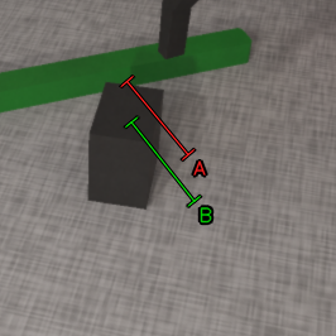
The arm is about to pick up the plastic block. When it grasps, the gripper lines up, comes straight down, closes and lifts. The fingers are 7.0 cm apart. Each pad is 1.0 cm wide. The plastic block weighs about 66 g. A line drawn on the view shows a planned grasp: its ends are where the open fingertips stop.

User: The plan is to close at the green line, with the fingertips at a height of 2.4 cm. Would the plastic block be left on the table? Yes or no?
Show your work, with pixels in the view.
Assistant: Open fingertips: (131, 122) and (194, 201)
Way in: a finger hits the plastic block at (124, 90).
Answer: Yes
